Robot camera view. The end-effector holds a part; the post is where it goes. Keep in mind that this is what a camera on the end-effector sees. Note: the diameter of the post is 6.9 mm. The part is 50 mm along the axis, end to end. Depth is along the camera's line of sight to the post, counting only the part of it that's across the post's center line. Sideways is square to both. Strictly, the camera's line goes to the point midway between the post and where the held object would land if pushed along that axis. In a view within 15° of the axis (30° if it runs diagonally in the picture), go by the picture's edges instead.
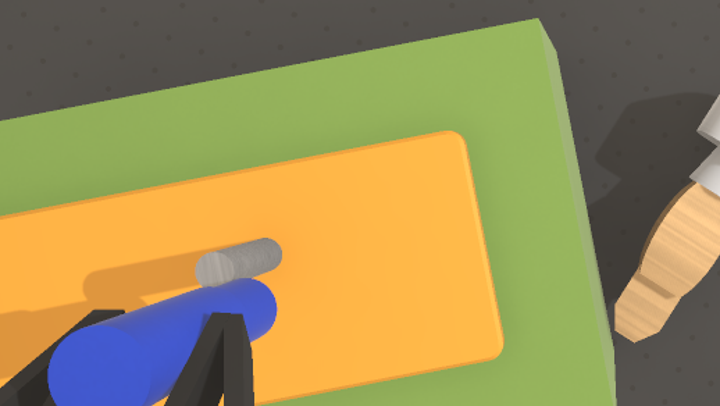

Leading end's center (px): [246, 309]
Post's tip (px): [214, 271]
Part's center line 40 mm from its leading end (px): [137, 359]
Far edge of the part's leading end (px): [216, 320]
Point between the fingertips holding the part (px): [174, 330]
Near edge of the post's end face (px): [232, 264]
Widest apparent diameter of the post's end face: 39 px
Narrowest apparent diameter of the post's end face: 38 px
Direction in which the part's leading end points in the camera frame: [-0.01, -0.01, 1.00]

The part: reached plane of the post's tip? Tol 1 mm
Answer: Yes
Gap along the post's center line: 0.1 mm
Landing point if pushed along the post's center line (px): [246, 308]

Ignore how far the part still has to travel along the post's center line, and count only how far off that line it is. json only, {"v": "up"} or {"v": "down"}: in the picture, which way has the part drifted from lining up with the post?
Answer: {"v": "down"}

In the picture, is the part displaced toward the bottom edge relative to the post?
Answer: Yes

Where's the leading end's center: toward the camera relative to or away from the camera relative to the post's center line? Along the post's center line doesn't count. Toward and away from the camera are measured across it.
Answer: Toward
